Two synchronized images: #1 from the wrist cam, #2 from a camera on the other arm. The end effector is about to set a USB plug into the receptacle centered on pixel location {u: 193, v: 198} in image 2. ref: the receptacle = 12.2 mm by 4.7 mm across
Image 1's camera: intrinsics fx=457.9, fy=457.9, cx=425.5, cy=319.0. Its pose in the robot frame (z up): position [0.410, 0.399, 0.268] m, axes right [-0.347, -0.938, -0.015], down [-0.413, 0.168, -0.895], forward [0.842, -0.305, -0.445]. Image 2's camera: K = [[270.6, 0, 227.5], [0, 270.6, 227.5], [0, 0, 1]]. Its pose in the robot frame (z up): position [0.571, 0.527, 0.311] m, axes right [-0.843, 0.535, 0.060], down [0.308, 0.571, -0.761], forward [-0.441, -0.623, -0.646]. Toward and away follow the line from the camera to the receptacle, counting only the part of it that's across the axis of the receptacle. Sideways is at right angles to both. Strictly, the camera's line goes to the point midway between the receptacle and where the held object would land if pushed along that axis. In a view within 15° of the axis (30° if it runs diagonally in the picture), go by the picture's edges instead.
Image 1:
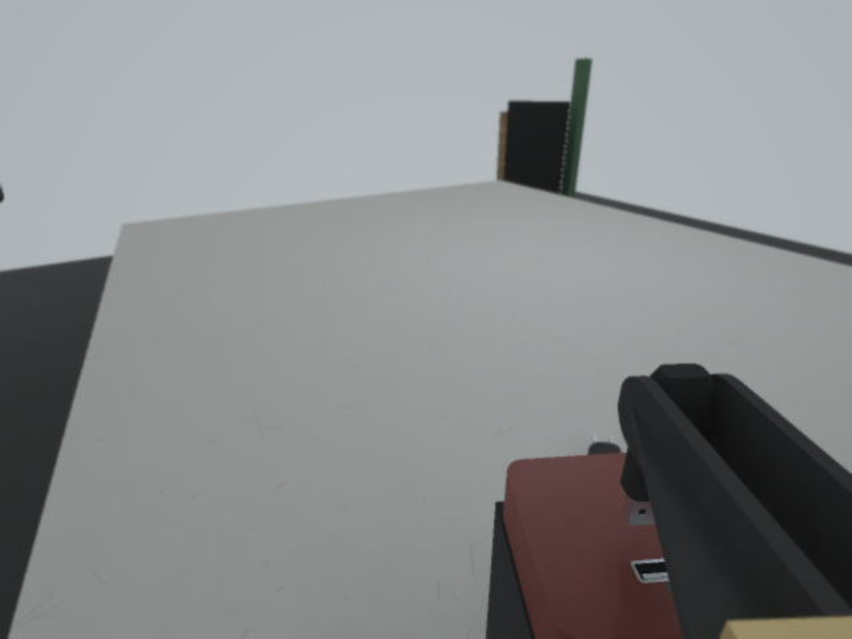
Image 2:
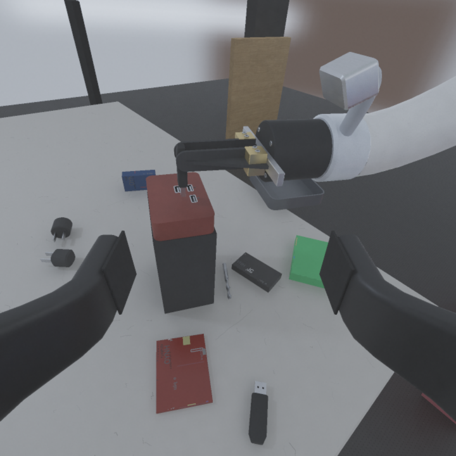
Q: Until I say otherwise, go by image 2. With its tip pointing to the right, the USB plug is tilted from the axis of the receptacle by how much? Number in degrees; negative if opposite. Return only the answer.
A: -1
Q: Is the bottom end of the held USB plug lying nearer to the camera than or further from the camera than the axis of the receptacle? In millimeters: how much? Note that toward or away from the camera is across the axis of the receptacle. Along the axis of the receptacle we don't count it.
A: 1.9 mm nearer
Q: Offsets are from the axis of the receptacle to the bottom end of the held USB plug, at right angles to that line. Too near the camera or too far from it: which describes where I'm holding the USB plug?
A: Too near the camera.
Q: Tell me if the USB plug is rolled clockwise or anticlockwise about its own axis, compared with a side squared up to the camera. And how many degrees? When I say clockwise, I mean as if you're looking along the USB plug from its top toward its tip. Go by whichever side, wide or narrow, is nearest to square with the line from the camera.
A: Hard to tell from this view: somewhere between 20° clockwise and 17° anticlockwise. A closer look or another angle would help.
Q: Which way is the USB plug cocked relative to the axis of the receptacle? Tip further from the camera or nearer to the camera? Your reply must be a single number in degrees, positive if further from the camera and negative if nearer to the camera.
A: 1
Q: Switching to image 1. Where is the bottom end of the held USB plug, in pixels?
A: (644, 518)
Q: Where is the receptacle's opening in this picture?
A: (658, 570)
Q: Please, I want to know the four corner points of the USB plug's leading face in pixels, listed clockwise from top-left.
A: (620, 513), (660, 511), (668, 524), (627, 525)
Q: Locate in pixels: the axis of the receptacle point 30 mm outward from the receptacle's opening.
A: (684, 492)
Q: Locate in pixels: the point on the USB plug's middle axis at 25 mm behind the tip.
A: (661, 454)
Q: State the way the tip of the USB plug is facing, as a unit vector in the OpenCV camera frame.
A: [0.03, 0.89, 0.46]
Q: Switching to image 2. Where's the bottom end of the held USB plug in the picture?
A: (182, 193)
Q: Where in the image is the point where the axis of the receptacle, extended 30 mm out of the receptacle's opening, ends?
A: (192, 173)
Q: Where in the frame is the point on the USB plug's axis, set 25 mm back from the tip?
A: (182, 172)
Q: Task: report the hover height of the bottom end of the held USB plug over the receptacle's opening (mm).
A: 7.9
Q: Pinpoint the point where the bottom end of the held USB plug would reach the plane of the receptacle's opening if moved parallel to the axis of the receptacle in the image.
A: (183, 199)
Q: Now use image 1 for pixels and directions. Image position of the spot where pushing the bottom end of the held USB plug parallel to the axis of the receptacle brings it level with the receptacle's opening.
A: (639, 536)
